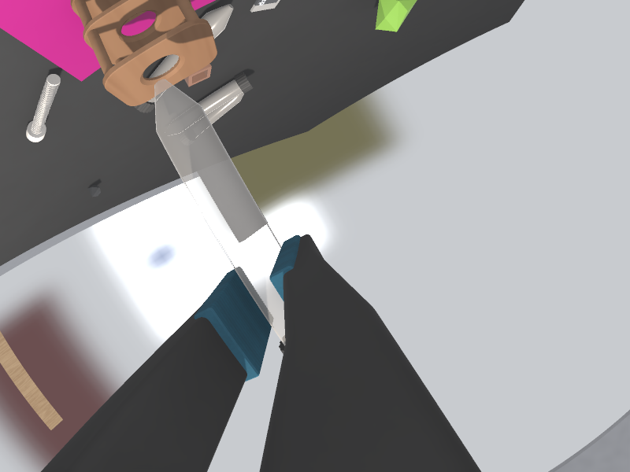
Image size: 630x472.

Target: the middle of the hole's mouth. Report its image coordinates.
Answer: (162, 69)

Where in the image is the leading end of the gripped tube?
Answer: (160, 82)

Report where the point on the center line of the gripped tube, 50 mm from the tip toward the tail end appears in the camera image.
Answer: (224, 200)

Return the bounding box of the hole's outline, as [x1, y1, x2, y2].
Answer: [144, 56, 181, 82]

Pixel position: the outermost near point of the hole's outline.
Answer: (158, 61)

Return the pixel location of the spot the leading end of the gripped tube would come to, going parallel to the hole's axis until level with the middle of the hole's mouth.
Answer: (140, 43)

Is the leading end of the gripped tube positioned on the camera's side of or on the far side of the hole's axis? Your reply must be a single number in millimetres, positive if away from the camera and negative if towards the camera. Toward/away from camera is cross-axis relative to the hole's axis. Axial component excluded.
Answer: -31

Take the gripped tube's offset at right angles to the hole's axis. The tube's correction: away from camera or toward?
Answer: Away from the camera.

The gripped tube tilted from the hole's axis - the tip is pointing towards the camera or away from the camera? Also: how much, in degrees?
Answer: towards, 0.5°

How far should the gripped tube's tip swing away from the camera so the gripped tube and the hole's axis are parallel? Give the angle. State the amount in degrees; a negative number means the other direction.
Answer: +0.5
